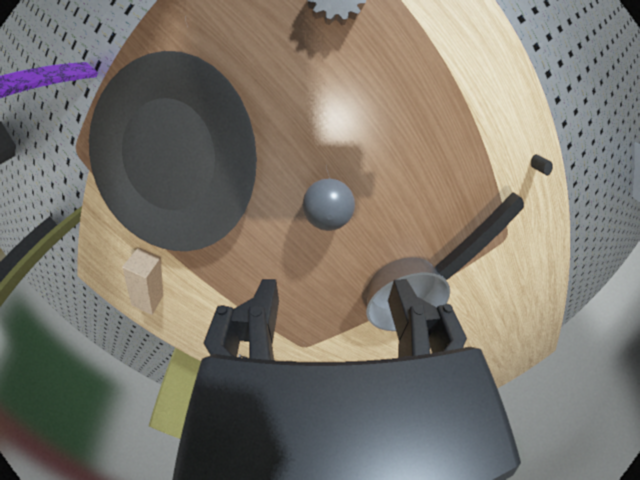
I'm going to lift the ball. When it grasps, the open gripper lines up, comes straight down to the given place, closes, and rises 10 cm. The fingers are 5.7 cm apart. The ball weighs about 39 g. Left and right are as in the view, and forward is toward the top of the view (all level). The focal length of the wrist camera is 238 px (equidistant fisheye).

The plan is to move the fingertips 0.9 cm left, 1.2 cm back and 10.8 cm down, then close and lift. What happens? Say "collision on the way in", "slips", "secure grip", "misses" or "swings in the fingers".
collision on the way in

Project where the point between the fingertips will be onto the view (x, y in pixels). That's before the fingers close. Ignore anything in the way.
(317, 212)

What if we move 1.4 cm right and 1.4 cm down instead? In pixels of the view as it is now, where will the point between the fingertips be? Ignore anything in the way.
(359, 273)

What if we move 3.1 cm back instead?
(332, 327)
